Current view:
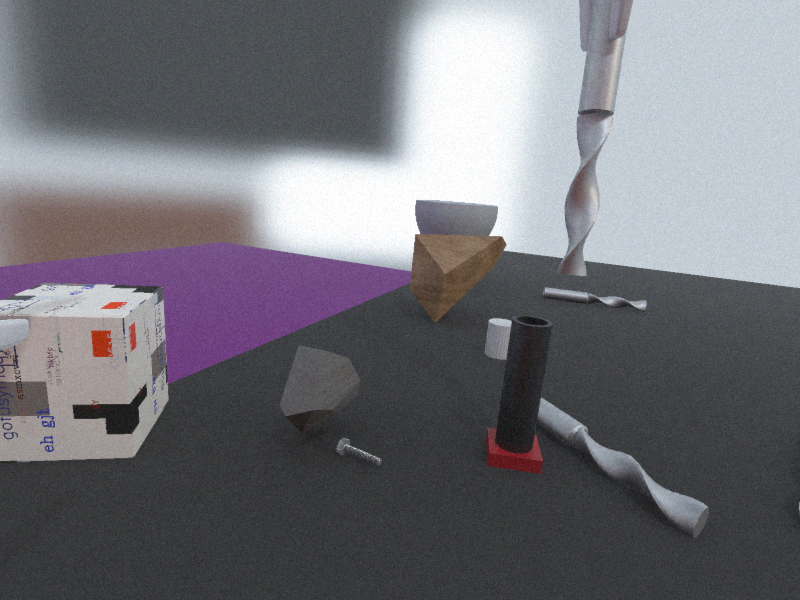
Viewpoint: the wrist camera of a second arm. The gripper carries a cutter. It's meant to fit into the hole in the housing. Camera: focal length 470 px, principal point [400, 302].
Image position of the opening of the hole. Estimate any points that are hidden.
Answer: [532, 320]
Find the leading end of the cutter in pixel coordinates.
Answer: [571, 274]
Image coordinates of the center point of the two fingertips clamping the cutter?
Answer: [601, 43]
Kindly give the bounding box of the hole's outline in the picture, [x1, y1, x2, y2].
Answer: [516, 316, 548, 325]
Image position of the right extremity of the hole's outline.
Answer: [548, 323]
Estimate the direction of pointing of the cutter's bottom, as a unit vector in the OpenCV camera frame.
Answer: [-0.09, 0.98, 0.15]
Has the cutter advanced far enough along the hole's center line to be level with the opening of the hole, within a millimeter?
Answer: no
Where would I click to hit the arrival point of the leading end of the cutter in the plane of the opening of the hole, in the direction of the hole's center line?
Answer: [562, 328]
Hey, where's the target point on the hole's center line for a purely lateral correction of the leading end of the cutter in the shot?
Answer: [540, 268]
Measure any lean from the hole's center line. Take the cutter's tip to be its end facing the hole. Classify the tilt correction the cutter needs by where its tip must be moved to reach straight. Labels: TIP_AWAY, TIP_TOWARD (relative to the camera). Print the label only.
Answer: TIP_AWAY
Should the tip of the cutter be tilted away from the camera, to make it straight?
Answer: Yes
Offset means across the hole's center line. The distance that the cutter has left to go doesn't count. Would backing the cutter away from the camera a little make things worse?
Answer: No
